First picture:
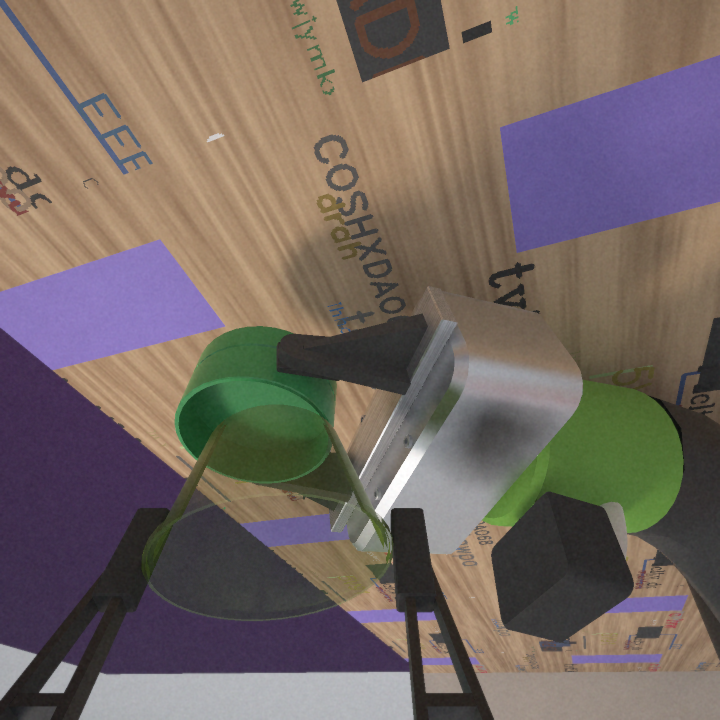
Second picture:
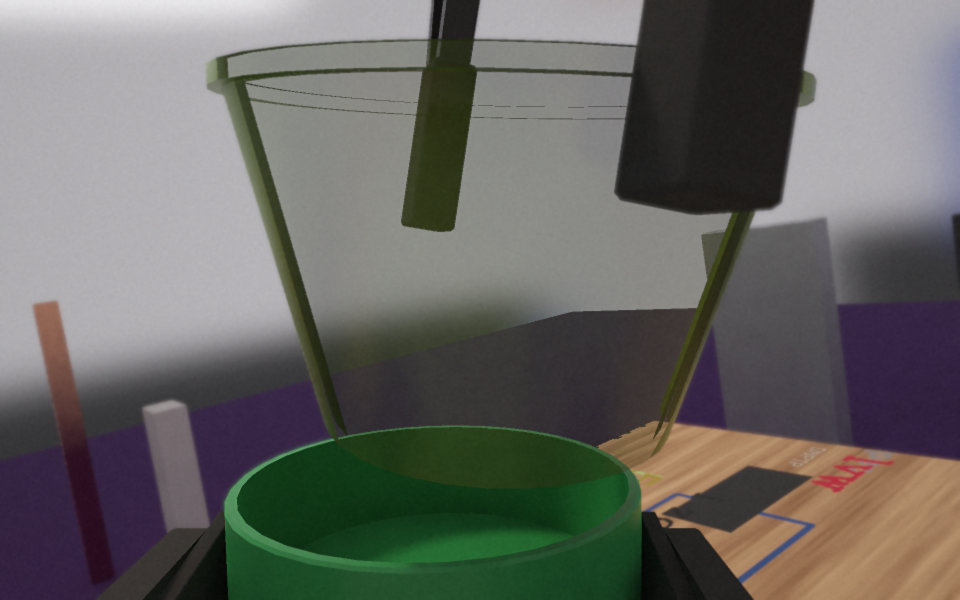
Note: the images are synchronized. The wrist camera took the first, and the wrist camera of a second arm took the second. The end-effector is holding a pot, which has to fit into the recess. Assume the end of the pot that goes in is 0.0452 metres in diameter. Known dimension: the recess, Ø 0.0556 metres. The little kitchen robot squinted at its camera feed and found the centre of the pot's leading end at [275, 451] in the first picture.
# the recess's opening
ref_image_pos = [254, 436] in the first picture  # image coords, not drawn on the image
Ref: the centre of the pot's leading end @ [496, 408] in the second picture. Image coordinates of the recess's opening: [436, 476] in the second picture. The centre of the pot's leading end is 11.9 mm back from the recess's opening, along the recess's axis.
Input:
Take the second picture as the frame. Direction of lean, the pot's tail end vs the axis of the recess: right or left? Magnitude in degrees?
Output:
Right, 2 degrees
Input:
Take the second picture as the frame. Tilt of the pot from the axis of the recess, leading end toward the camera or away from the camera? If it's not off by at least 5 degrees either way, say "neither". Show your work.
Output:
If it were straight, the pot would be seen about 77° from end-on
It's seen about 69° from end-on
Its tail end leans 77 - 69 = 8° toward the camera, so its leading end points away from the camera
So: Away
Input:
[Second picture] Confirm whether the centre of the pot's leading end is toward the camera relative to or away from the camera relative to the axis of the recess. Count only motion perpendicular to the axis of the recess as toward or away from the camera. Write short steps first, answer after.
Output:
The second picture: leading end at [496, 408], recess at [436, 476]
The first picture: leading end at [275, 451], recess at [254, 436]
Let g be the gap along the axis, d the offset away from the second picture's camera, and s the offset to the right in the second picture
s ≈ 8.6 mm
In the second picture it looks 8.6 mm out along the axis: 0.95 g + 0.32 d - 0.01 s = 8.6
In the first picture it looks 8.1 mm across the axis (right is positive): -1.0 d - 0.01 s = 8.1
Solving: g = 11.9 mm, d = -8.2 mm
So: Toward
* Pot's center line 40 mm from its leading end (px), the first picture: [273, 561]
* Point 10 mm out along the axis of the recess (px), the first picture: [249, 457]
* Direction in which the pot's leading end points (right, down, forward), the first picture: [-0.13, -0.63, 0.77]
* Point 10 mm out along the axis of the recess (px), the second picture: [435, 409]
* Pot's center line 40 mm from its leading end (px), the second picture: [505, 98]
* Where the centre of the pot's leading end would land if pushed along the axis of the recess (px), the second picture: [497, 494]
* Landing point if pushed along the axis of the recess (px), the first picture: [280, 425]
